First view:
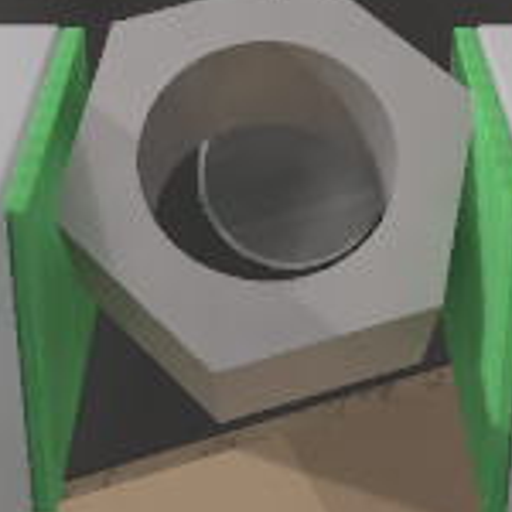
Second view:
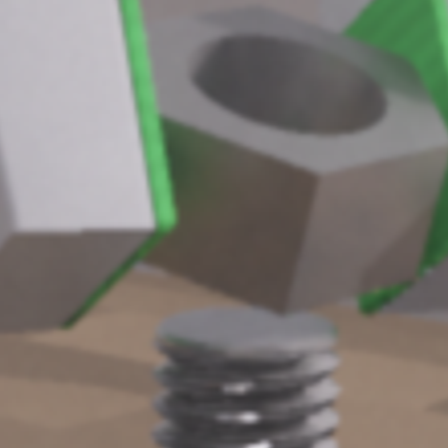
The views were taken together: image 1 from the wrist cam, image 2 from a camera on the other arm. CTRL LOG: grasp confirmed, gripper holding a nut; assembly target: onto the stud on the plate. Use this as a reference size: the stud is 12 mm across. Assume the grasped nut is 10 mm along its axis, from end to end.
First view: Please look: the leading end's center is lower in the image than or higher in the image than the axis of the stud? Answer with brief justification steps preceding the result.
Leading end at (267, 228), stud at (292, 172)
Gap along the axis ≈ 5.8 mm
Pushed straight on, it lands at (263, 225)
Its miss has a component of 53.6 px down in the image
Scale that way ≈ 16.62 px/mm
Offset = 53.6 / 16.62 = 3.2 mm
=> Lower

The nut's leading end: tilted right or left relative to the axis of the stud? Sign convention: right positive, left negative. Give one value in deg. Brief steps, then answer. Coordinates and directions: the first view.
Leading end at (267, 228)
10 mm back along its center line: (267, 156)
If it were straight, that would be at (275, 234)
The difference has a component of 6.9 px left
At about 20.26 px/mm, that's 6.9 / 20.26 = 0.3 mm
Its back end leans asin(0.3 / 10) = 2° that way, so its leading end points right
=> 2

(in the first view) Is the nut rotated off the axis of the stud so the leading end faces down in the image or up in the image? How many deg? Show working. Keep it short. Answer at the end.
Leading end at (267, 228)
10 mm back along its center line: (267, 156)
If it were straight, that would be at (275, 234)
The difference has a component of 77.5 px up in the image
At about 20.46 px/mm, that's 77.5 / 20.46 = 3.8 mm
Its back end leans asin(3.8 / 10) = 22° that way, so its leading end points down in the image
=> 22° down
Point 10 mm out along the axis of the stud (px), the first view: (303, 169)
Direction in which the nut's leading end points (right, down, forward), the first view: [0.04, 0.50, 0.86]
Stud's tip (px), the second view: (247, 325)
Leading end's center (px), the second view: (253, 223)
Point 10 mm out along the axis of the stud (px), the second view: (250, 166)
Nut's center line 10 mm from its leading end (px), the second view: (287, 86)
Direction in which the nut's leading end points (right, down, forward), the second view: [-0.23, 0.91, 0.34]
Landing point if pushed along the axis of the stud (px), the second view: (251, 312)
